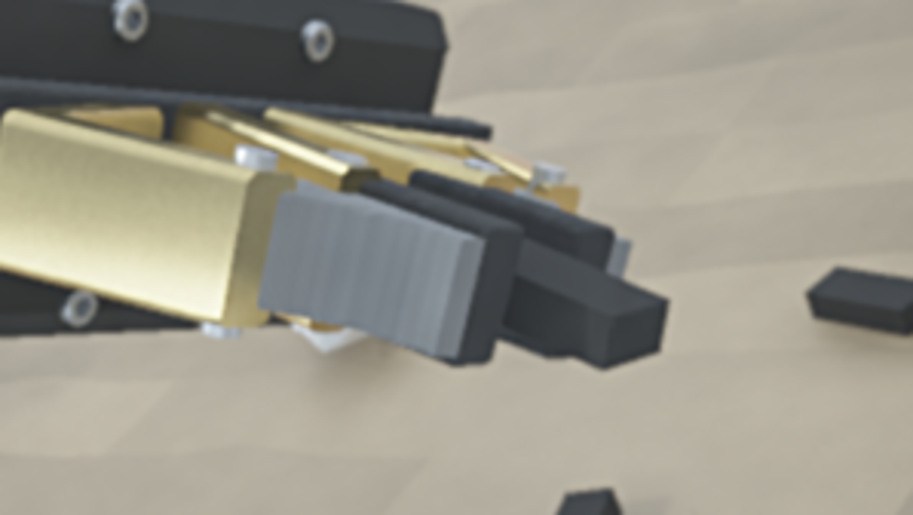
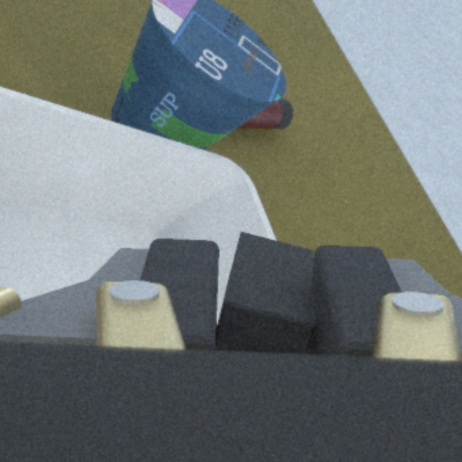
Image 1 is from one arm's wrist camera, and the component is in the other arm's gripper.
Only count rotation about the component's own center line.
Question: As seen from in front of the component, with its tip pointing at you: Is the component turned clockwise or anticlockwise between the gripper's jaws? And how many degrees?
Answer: 11.5° anticlockwise
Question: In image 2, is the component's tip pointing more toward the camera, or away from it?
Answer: away
